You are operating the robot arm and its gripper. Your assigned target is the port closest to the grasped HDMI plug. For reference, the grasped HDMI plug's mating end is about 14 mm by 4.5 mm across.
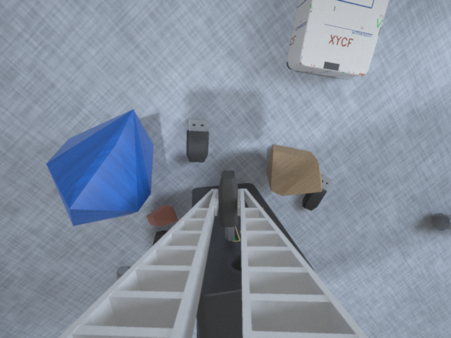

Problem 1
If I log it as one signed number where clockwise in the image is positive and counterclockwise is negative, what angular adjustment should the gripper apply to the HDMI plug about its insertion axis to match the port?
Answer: -12°
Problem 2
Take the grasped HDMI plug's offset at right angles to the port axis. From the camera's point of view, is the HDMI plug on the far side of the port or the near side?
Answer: The near side
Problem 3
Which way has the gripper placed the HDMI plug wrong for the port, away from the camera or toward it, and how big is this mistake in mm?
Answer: Toward the camera, 4.1 mm.
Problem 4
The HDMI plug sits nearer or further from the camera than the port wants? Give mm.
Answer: Nearer, 4.1 mm.
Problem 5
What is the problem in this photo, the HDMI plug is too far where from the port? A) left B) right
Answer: A
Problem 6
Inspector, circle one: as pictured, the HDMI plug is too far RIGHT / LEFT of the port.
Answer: Left
